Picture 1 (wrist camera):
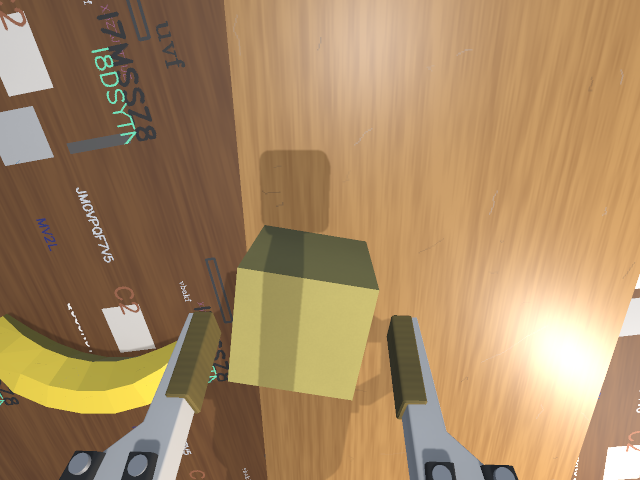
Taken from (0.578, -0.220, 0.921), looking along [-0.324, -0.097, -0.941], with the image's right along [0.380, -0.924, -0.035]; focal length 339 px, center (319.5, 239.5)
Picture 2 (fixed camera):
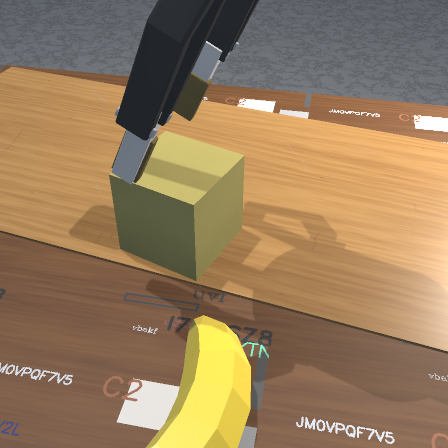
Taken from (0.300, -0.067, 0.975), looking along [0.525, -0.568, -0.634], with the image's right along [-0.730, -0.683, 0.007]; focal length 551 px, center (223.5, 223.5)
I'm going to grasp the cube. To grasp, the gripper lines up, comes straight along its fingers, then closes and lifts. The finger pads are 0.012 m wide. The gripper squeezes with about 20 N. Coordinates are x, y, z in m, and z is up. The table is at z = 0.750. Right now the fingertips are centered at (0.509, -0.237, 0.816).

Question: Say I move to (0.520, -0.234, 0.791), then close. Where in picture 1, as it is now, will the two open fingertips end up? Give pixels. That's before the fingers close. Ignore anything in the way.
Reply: (236, 267) and (384, 270)

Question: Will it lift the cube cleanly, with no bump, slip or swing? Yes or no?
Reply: Yes
